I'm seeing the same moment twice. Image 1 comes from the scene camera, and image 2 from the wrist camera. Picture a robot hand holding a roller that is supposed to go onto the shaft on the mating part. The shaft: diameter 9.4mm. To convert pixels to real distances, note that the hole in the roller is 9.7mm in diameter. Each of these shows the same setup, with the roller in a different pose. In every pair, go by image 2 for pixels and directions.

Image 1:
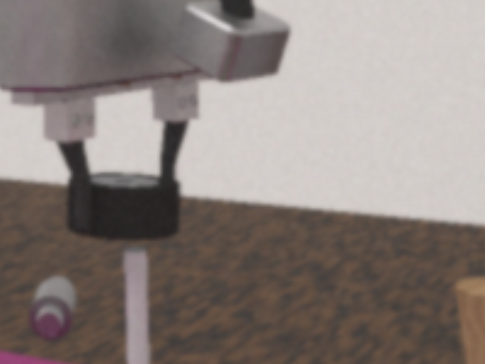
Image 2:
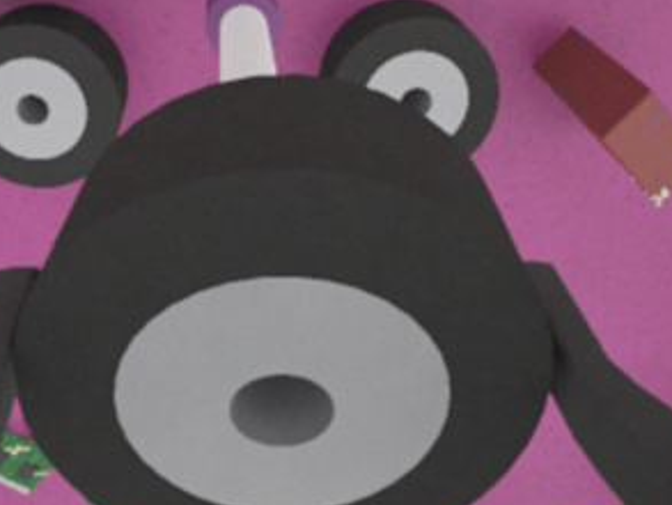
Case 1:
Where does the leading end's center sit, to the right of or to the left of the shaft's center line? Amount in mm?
right, 1.9 mm
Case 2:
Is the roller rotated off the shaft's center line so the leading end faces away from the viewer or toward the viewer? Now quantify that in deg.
away, 1.4°
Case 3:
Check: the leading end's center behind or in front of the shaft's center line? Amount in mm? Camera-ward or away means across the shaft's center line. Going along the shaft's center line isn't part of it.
behind, 5.4 mm
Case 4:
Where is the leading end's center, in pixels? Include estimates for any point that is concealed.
x=283, y=279
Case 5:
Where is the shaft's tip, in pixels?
x=259, y=202
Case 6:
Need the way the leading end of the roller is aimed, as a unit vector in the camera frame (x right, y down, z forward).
[0.08, -0.36, 0.93]

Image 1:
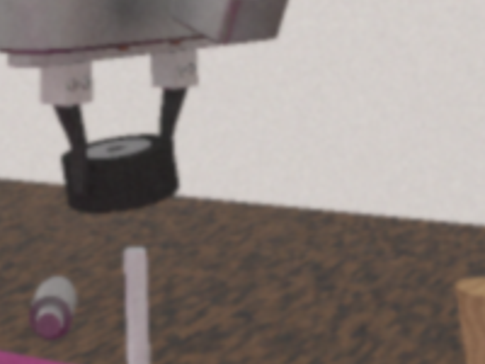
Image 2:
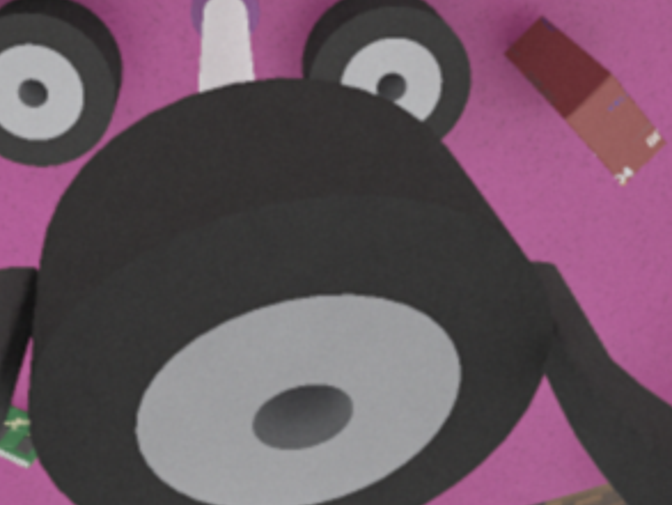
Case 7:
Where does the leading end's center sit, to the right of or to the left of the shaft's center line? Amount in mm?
right, 3.7 mm
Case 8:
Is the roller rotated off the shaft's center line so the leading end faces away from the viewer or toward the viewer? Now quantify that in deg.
toward, 3.8°
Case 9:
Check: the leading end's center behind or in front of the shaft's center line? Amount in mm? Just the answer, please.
behind, 2.5 mm
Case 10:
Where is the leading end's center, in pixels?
x=263, y=275
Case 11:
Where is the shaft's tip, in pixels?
x=228, y=159
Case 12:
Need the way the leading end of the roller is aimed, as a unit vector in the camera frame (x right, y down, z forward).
[-0.13, -0.43, 0.89]

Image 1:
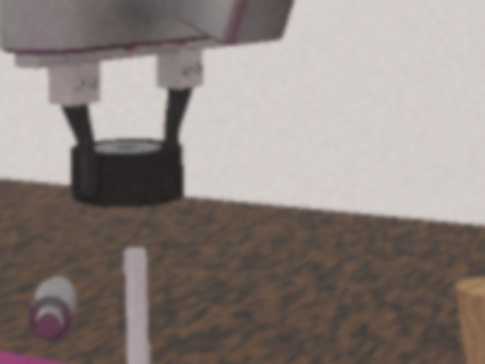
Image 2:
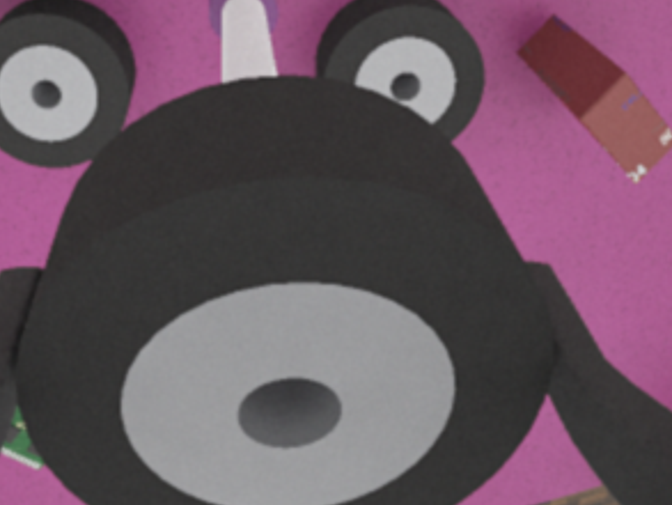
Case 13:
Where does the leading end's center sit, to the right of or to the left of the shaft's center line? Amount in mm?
right, 0.9 mm
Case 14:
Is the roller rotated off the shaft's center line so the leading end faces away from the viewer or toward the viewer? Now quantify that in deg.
0.0°
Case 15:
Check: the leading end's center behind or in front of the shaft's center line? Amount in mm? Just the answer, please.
behind, 2.7 mm
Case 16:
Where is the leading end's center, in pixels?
x=276, y=278
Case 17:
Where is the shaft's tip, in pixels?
x=257, y=160
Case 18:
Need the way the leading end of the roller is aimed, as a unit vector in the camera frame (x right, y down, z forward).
[0.00, -0.38, 0.92]

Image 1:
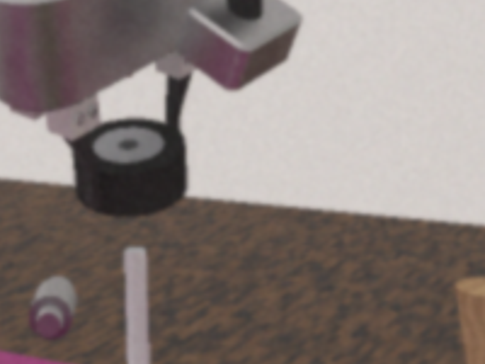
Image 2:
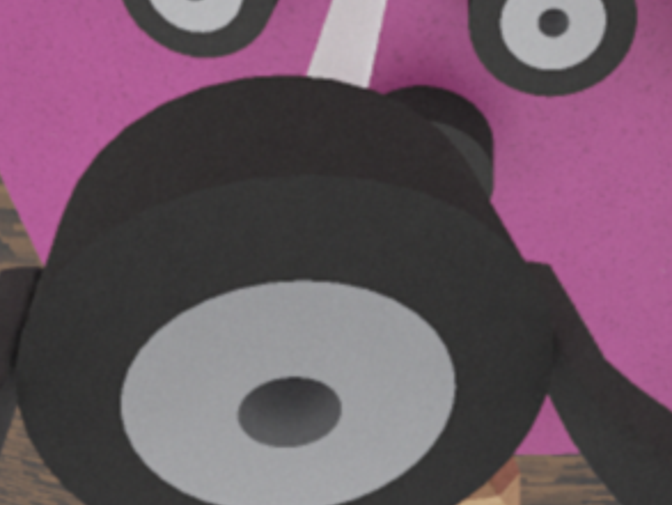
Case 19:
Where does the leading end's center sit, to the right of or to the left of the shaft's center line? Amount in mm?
left, 0.3 mm
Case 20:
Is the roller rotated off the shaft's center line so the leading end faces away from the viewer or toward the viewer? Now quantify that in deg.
away, 14.2°
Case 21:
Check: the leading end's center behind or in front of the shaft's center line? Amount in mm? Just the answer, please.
behind, 1.6 mm
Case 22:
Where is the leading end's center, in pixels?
x=276, y=278
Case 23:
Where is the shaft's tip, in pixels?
x=323, y=130
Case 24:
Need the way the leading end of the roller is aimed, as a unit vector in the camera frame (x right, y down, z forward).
[0.00, -0.38, 0.93]

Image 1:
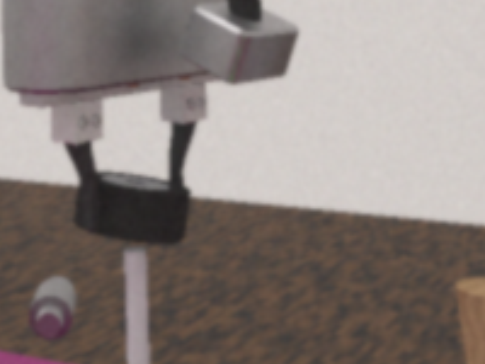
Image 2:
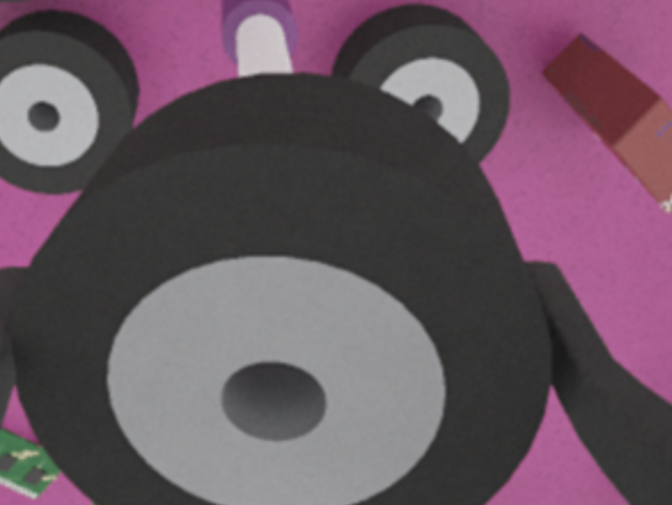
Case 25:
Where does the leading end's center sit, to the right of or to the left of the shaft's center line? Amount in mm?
left, 0.6 mm
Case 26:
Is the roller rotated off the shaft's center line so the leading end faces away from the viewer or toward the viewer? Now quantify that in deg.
away, 6.5°
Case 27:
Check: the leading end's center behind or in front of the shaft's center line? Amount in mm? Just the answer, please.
behind, 3.7 mm
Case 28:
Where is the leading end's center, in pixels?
x=290, y=283
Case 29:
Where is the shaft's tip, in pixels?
x=286, y=218
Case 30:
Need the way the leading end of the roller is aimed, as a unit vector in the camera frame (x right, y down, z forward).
[0.15, -0.29, 0.95]
